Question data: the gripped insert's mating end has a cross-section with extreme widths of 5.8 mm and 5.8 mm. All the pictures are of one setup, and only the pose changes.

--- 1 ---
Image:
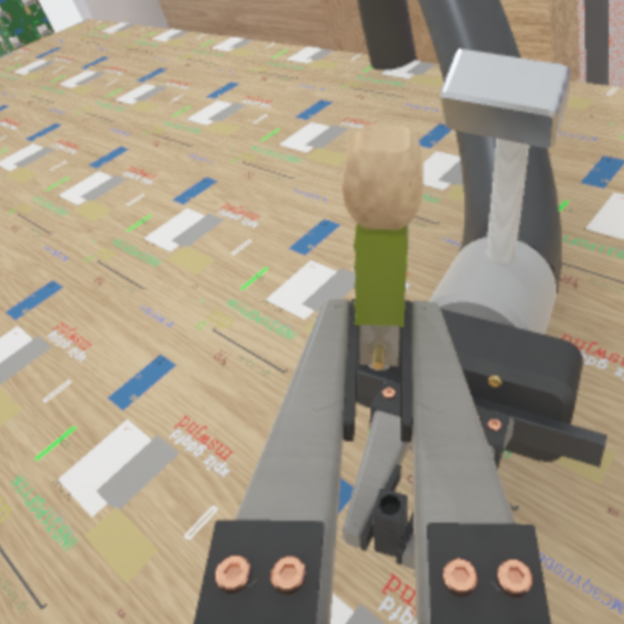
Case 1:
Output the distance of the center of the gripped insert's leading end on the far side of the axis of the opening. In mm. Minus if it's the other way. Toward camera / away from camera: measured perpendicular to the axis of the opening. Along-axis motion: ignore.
1.1
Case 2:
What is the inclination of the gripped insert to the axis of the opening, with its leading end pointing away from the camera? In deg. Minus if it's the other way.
1
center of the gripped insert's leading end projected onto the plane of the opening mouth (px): (385, 501)

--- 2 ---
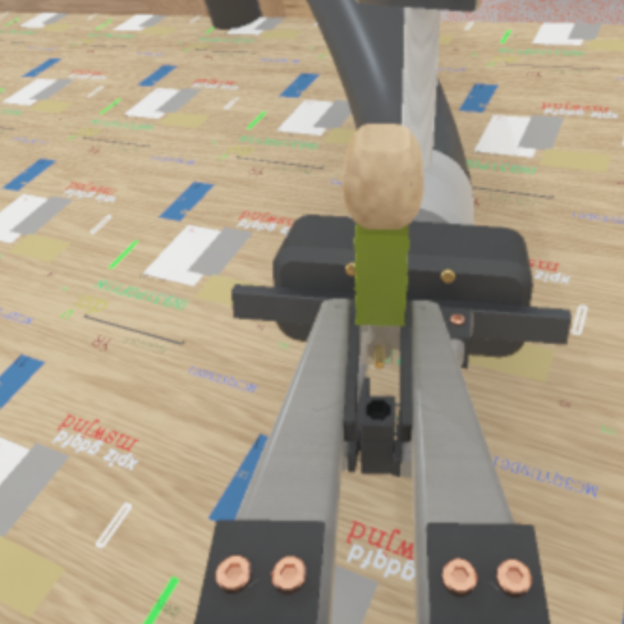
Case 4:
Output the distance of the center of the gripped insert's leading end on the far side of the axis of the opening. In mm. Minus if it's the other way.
0.0
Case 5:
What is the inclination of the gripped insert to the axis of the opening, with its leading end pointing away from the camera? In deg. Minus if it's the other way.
0
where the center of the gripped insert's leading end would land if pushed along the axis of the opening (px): (378, 409)

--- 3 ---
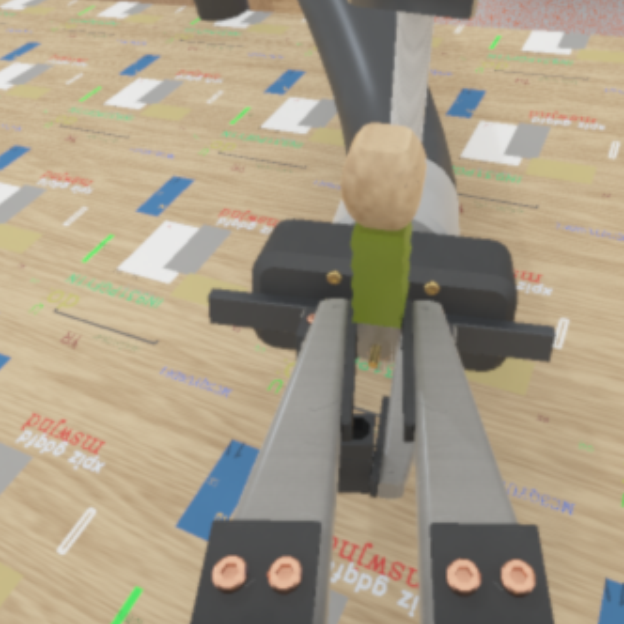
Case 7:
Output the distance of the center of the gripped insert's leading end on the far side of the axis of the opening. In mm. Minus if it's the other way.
6.4
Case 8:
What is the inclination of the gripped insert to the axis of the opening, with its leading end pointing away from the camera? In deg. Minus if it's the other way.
0
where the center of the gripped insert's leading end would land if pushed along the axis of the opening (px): (375, 407)
